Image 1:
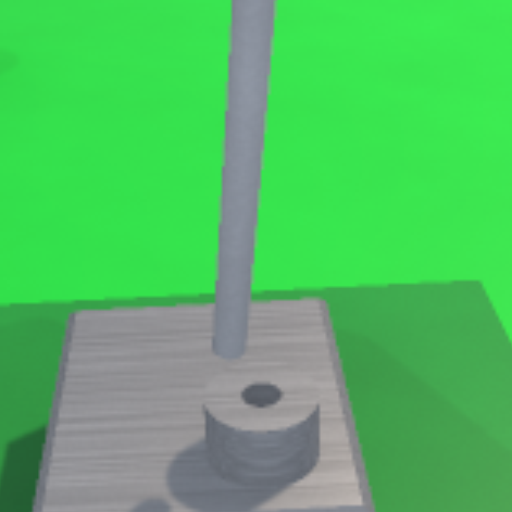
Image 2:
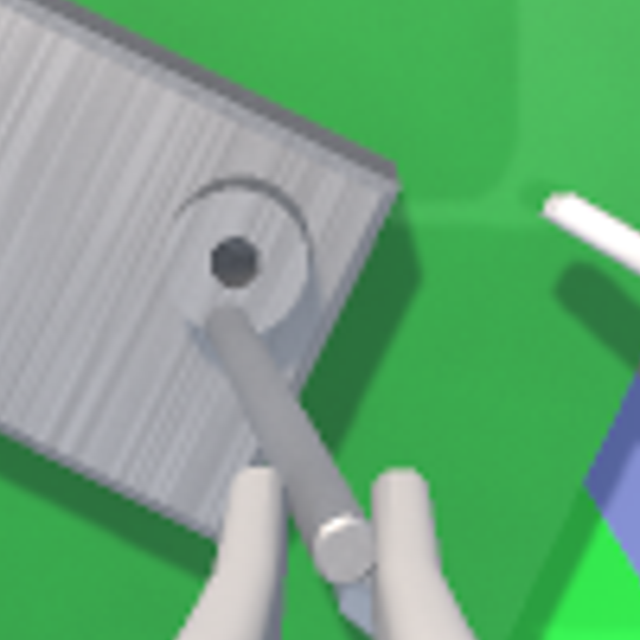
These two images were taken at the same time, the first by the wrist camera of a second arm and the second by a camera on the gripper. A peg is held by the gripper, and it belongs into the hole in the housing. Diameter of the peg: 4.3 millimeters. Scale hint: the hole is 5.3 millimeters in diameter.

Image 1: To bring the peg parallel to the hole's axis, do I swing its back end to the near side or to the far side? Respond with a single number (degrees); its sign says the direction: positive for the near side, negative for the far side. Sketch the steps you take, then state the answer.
If it were straight, the peg would be seen about 56° from end-on
It's seen about 47° from end-on
Its back end leans 56 - 47 = 9° to the near side, so its leading end points to the far side
So: -9
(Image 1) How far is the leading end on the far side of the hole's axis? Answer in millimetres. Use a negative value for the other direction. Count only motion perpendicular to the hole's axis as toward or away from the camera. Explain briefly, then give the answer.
Leading end at (229, 350), hole at (261, 394)
Gap along the axis ≈ 8.4 mm
Pushed straight in, it lands at (231, 404)
Its miss has a component of 8.3 px to the near side
Scale that way ≈ 4.68 px/mm
Offset = 8.3 / 4.68 = 1.8 mm
So: -1.8
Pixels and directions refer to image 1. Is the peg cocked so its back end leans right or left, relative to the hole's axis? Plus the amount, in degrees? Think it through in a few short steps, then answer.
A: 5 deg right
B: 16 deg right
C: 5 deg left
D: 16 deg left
Leading end at (229, 350)
30 mm back along its center line: (243, 146)
If it were straight, that would be at (219, 125)
The difference has a component of 24.2 px right
At about 9.18 px/mm, that's 24.2 / 9.18 = 2.6 mm
Its back end leans asin(2.6 / 30) = 5° that way, so its leading end points left
So: A
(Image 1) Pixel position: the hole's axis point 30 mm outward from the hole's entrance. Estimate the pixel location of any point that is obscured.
(256, 186)
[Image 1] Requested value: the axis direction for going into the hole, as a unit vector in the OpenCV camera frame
[0.04, 0.87, 0.49]
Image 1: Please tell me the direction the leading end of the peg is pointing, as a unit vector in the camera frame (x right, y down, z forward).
[-0.05, 0.78, 0.62]
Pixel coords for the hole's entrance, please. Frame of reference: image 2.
(235, 262)
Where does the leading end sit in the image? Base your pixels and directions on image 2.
(226, 323)
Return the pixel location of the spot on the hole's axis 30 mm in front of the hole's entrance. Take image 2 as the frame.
(214, 330)
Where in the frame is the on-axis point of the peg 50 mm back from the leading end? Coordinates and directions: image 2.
(311, 484)
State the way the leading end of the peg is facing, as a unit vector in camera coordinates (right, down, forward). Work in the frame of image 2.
[-0.17, 0.04, 0.98]
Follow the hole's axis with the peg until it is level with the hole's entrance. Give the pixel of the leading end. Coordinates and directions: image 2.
(232, 304)
